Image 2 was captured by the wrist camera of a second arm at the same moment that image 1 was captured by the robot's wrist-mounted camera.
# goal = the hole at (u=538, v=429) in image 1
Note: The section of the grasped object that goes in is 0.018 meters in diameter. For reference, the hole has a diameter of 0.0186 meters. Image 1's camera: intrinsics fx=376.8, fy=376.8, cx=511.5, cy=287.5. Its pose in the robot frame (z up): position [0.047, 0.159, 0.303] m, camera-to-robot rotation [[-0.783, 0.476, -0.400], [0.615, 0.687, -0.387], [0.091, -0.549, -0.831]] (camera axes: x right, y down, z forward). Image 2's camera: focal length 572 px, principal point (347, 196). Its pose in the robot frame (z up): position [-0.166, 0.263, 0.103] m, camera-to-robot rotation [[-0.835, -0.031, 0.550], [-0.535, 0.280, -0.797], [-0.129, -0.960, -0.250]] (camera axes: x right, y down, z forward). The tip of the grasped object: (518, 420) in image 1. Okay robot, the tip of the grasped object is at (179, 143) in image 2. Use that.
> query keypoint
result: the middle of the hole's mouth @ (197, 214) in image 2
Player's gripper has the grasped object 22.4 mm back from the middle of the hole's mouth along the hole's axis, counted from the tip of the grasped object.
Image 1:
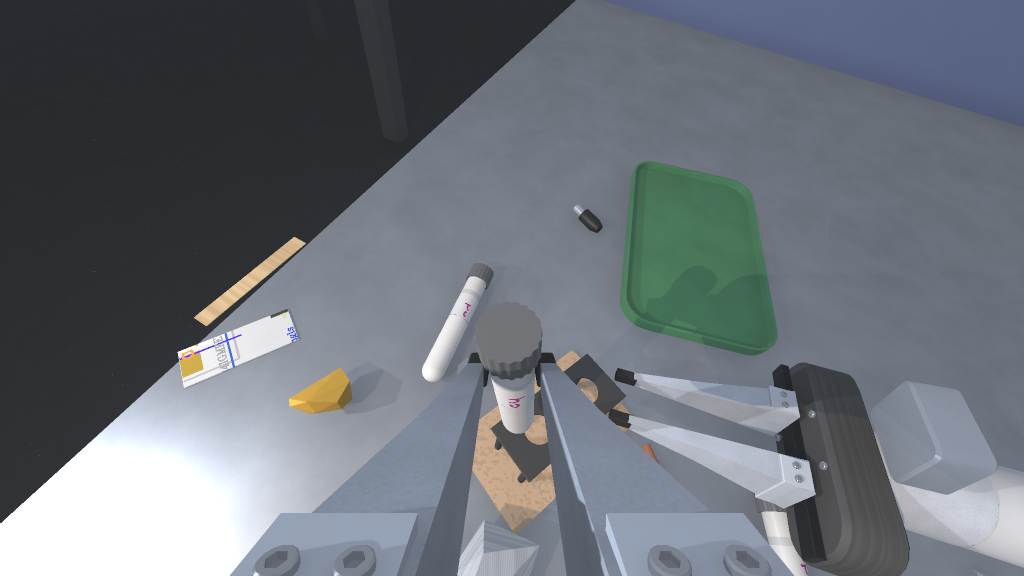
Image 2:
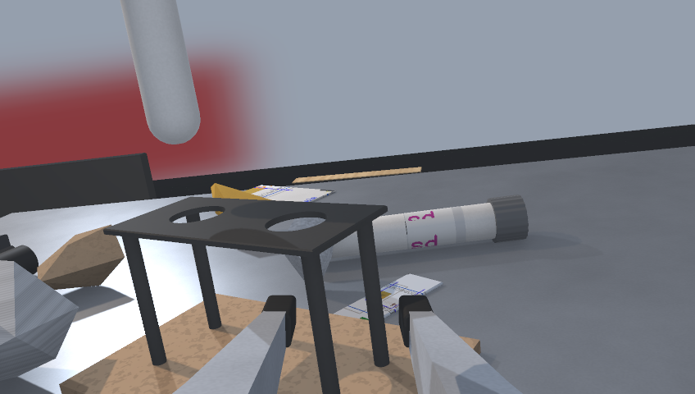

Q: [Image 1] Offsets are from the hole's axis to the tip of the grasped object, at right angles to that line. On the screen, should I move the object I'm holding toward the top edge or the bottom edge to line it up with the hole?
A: top
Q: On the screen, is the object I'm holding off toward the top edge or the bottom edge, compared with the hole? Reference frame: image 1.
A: bottom
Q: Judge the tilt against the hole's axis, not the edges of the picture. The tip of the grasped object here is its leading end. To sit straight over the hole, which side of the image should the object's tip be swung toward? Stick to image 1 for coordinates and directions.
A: Left
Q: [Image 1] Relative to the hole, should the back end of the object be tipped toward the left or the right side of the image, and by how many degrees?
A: Toward the right side, 8 degrees
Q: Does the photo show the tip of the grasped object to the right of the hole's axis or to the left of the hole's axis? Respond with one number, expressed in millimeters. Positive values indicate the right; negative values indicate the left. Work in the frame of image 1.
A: -15.4
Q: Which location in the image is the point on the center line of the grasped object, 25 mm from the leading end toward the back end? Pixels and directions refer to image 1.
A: (516, 408)
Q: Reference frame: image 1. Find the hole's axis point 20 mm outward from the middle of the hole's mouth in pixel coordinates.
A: (543, 421)
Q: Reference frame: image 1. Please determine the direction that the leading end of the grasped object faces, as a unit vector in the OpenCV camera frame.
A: [0.04, 0.55, 0.84]
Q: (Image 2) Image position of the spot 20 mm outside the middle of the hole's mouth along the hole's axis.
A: (185, 155)
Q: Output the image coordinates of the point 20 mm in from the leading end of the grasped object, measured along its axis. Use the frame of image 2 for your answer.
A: (166, 86)
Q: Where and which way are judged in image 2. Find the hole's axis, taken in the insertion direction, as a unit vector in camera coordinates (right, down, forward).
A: [0.13, 0.96, 0.25]
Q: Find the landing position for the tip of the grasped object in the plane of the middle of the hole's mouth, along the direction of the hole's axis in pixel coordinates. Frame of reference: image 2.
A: (191, 204)
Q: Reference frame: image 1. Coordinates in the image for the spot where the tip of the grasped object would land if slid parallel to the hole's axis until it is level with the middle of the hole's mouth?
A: (514, 429)
